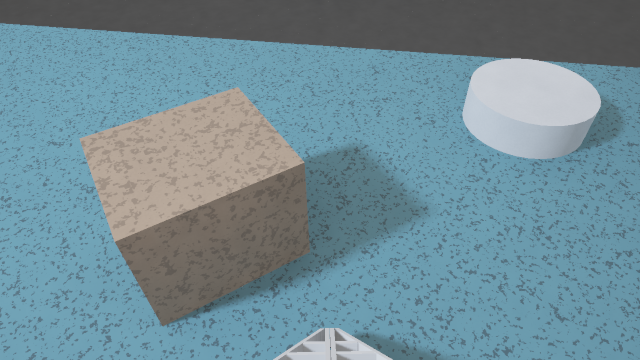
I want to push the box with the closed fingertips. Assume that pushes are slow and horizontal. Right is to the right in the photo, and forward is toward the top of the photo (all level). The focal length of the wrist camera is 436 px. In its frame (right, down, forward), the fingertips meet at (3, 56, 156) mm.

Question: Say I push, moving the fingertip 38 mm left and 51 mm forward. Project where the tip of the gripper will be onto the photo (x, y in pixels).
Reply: (241, 228)

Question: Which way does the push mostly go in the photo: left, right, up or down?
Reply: up

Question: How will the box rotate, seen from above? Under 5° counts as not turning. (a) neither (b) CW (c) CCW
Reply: c
